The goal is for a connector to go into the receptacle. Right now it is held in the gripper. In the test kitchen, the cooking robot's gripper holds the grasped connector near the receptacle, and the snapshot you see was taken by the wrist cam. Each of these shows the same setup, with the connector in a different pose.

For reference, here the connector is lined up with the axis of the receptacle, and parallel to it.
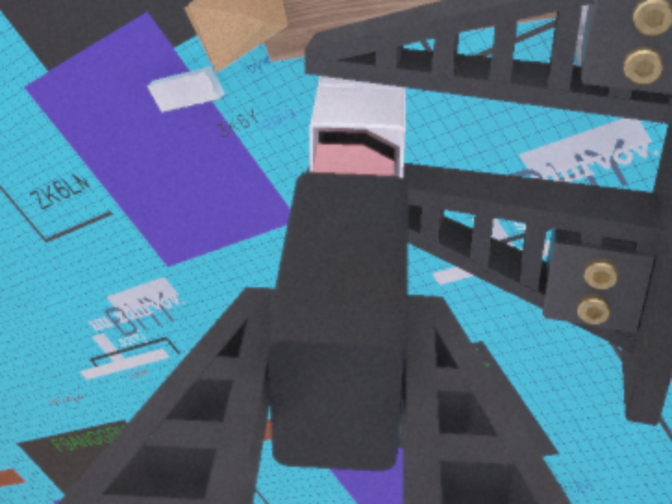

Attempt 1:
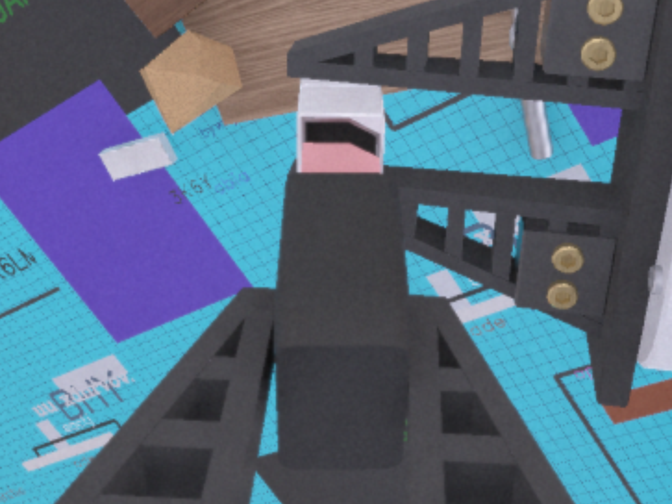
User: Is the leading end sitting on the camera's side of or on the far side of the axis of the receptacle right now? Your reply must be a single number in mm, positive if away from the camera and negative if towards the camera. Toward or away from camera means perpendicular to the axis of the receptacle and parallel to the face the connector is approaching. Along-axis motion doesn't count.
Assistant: -2.9

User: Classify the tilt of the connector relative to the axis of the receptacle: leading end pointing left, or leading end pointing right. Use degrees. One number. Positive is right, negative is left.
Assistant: 0.1
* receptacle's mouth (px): (339,167)
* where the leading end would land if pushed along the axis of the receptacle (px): (340,152)

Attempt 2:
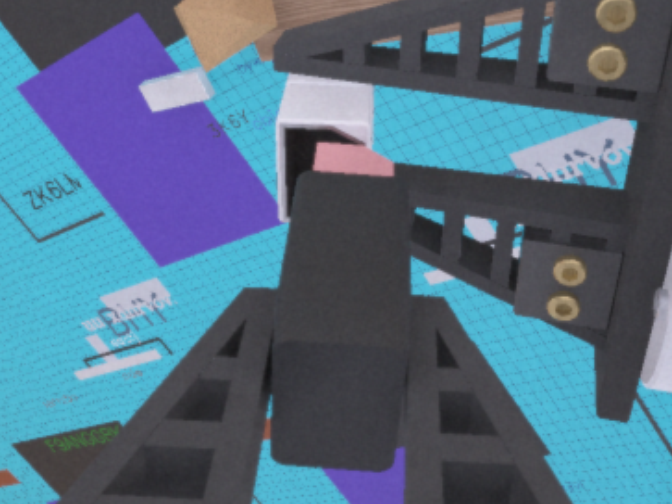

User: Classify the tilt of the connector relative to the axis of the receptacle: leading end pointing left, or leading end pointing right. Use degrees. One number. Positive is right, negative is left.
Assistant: -0.7
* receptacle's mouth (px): (322,175)
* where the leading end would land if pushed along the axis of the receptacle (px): (353,177)

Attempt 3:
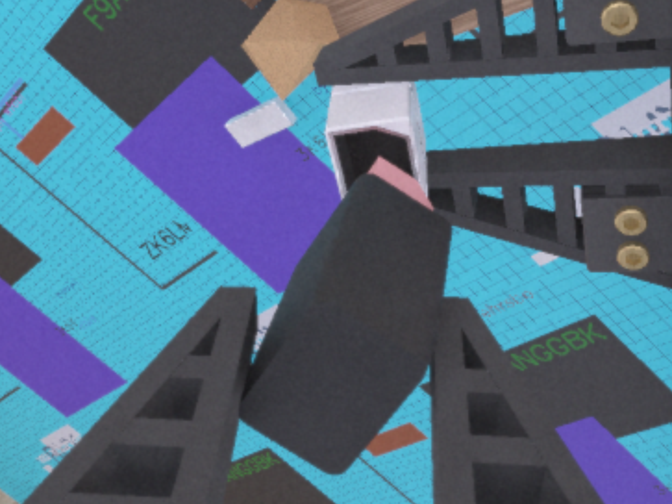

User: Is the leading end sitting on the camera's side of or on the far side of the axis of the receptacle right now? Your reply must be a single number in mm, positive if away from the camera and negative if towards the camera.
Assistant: -1.2

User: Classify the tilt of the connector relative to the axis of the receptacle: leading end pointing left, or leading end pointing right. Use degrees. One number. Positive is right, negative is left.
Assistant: 6.9
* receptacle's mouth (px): (377,172)
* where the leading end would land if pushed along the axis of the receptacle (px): (384,167)
